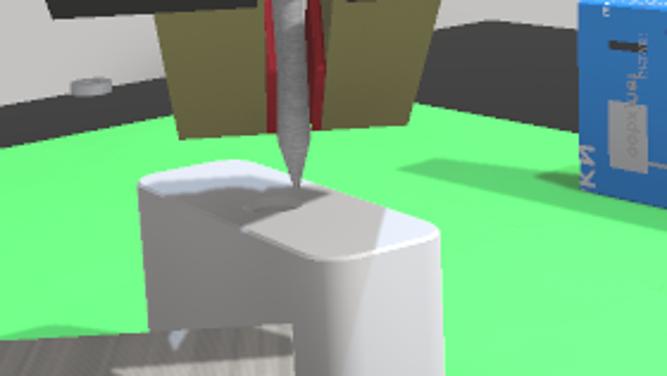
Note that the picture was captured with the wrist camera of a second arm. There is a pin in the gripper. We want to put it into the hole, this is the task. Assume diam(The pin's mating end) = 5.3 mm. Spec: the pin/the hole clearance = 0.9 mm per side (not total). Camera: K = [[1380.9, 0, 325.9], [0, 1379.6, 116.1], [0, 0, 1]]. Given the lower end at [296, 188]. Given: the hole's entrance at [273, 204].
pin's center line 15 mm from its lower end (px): [291, 95]
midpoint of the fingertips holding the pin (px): [290, 88]
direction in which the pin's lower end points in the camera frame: [0.05, 0.98, 0.21]
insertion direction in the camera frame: [0.05, 0.98, 0.21]
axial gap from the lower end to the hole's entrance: 2.3 mm
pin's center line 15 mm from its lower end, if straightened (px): [291, 95]
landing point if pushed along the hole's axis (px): [297, 203]
